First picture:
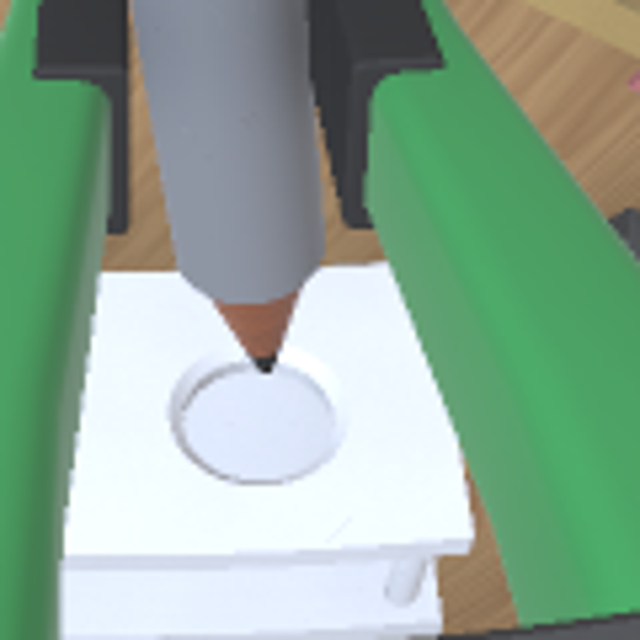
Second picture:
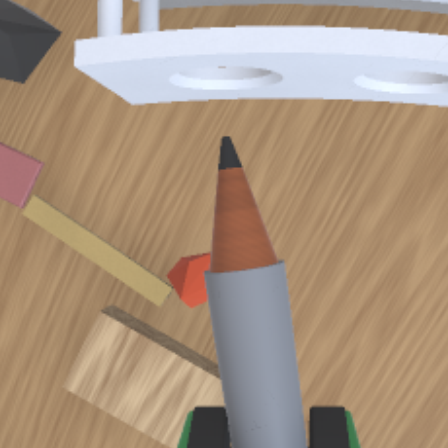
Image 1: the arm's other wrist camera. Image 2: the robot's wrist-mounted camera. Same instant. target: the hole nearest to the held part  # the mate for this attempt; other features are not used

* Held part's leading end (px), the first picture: [266, 369]
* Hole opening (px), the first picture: [259, 412]
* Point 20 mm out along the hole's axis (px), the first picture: [268, 341]
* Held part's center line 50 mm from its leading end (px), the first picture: [237, 149]
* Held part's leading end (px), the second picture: [225, 136]
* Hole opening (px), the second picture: [225, 78]
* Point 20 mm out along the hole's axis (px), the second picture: [226, 163]
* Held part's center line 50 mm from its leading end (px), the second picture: [255, 349]
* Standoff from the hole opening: 13.8 mm
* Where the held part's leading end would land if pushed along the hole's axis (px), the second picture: [225, 78]
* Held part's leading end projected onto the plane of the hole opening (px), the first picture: [259, 416]
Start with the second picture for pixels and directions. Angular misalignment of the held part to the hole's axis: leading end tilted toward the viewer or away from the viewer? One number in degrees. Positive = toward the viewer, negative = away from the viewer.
1
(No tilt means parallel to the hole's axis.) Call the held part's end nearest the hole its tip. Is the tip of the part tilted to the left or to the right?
The tip is tilted to the left.
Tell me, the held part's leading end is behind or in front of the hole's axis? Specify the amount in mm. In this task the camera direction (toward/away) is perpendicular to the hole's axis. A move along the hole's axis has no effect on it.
In front, 0.7 mm
